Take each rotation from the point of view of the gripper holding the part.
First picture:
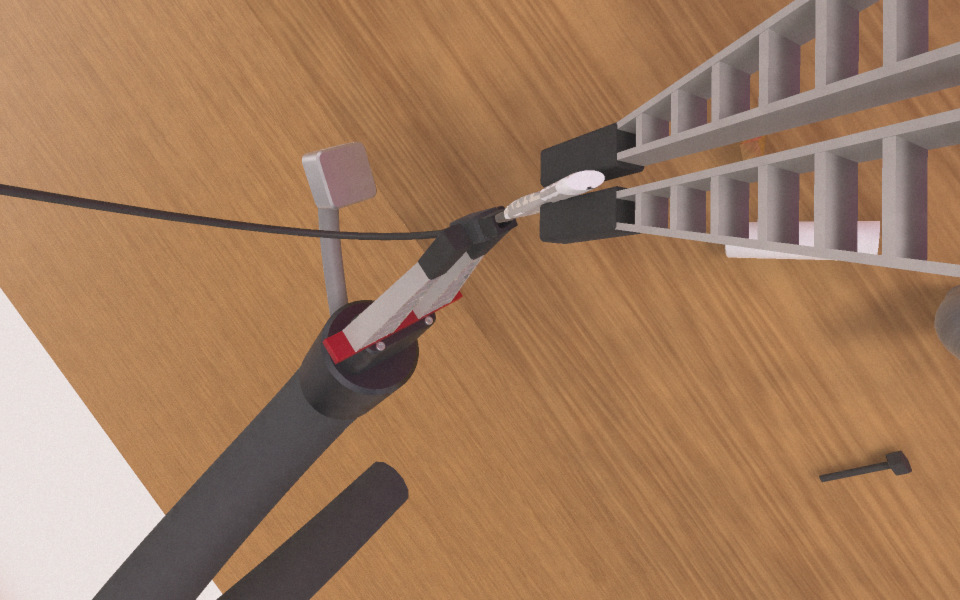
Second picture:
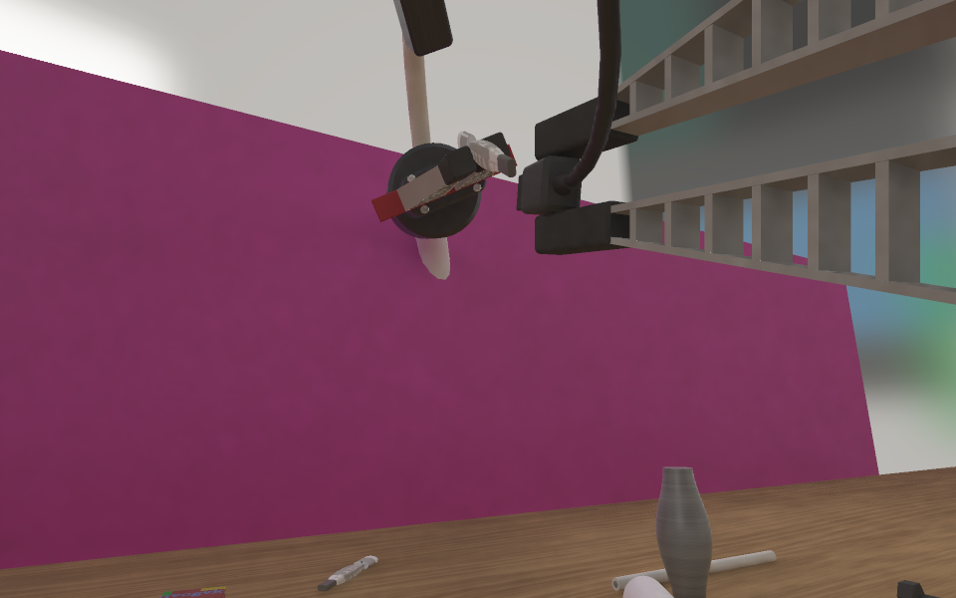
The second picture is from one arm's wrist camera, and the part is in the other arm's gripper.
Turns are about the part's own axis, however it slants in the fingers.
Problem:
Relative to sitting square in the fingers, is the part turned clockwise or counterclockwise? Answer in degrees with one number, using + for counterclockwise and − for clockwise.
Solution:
12
